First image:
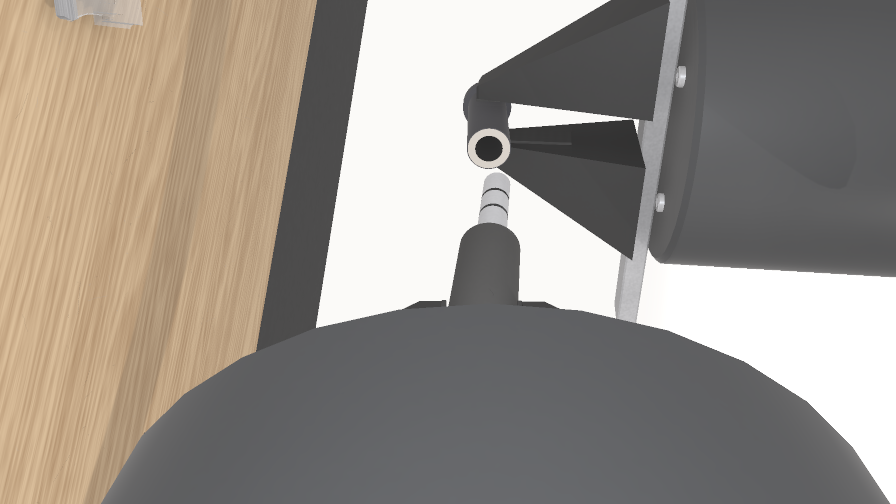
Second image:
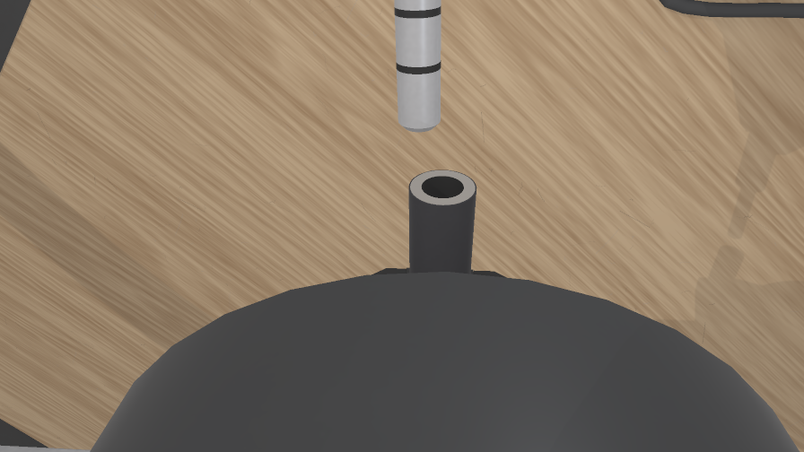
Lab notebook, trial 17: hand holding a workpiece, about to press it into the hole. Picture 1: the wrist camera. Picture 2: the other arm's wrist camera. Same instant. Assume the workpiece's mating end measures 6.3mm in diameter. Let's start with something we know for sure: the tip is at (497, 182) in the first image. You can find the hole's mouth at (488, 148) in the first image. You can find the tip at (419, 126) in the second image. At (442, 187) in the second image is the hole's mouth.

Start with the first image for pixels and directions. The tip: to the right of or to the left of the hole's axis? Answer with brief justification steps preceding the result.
Tip at (497, 182), hole at (488, 148)
Gap along the axis ≈ 11.9 mm
Pushed straight in, it lands at (495, 162)
Its miss has a component of 6.2 px to the right
Scale that way ≈ 3.93 px/mm
Offset = 6.2 / 3.93 = 1.6 mm
=> Right
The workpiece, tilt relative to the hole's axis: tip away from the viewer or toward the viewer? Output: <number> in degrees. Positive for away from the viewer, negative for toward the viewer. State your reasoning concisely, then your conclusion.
Tip at (497, 182)
30 mm back along its center line: (489, 248)
If it were straight, that would be at (501, 246)
The difference has a component of 1.8 px away from the viewer
At about 4.22 px/mm, that's 1.8 / 4.22 = 0.4 mm
Its rear end leans asin(0.4 / 30) = 1° that way, so its tip points toward the viewer
=> -1
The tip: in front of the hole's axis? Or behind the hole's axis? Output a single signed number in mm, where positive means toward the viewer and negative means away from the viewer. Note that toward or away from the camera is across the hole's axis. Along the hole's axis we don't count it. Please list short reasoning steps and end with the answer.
The first image: tip at (497, 182), hole at (488, 148)
The second image: tip at (419, 126), hole at (442, 187)
Let g be the gap along the axis, d the offset away from the first image's camera, and s the offset to the right in the first image
s ≈ 1.6 mm
In the first image it looks 8.2 mm out along the axis: 0.38 g + 0.92 d - 0.01 s = 8.2
In the second image it looks 9.0 mm out along the axis: 0.85 g - 0.04 d - 0.53 s = 9.0
Solving: g = 11.8 mm, d = 4.1 mm
=> -4.1
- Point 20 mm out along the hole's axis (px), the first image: (490, 182)
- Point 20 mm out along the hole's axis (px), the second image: (446, 70)
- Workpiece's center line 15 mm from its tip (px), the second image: (417, 24)
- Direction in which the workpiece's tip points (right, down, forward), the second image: [0.03, 0.85, 0.52]
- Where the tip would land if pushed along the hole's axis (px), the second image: (419, 192)
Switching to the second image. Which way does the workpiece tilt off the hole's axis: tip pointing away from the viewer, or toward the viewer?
Toward
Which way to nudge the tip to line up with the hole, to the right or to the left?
Right
